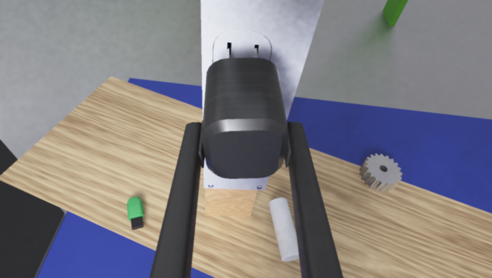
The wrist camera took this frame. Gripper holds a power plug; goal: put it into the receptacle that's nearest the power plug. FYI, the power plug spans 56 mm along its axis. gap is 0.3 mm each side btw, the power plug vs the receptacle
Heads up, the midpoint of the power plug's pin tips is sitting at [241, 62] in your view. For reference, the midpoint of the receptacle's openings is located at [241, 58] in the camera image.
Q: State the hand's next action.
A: Turn the power plug 5° clockwise, as seen from its tail end. Move the power plug 1 mm toward the viewer. Then push it straight in.
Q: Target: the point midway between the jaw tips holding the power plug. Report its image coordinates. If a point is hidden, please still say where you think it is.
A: [244, 128]
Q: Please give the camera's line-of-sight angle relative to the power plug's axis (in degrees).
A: 37°
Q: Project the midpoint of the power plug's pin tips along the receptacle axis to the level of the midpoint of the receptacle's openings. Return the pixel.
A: [241, 60]
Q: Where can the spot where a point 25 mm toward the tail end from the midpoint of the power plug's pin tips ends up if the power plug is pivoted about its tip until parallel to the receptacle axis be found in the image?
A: [241, 98]
